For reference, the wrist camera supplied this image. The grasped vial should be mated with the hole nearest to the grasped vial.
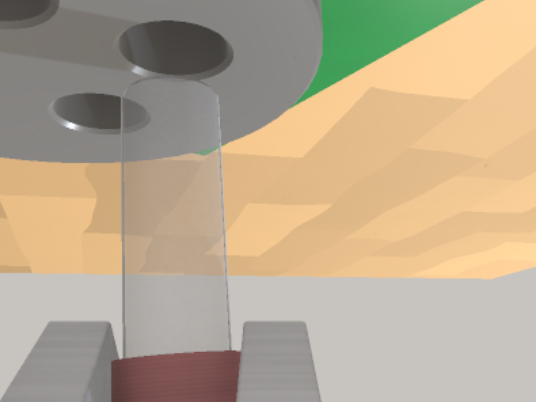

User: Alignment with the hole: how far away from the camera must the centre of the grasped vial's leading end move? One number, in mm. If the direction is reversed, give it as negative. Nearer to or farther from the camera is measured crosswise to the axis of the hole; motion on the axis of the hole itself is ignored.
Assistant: 0
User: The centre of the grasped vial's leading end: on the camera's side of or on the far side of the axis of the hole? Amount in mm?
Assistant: 0 mm
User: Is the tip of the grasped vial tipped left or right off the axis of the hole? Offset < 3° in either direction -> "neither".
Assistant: neither
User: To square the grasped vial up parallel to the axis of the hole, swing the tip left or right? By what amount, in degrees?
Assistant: Right, 2°
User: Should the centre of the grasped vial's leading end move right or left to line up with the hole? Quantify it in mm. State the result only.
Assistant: Right, 1 mm
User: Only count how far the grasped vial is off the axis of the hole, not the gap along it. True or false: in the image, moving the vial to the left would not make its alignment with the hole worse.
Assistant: False
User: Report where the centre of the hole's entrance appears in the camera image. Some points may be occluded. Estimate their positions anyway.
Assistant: [174, 54]
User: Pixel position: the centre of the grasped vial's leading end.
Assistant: [170, 95]
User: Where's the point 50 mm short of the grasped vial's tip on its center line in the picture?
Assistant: [179, 390]
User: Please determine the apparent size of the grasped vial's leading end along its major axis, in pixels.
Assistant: 88 px
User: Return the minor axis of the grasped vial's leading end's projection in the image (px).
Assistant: 38 px
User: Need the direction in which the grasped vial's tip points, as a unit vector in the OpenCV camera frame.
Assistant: [-0.08, -0.96, 0.26]
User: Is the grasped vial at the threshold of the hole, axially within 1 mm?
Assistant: No
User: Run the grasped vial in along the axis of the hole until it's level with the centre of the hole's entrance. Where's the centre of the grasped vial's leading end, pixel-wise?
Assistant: [170, 54]
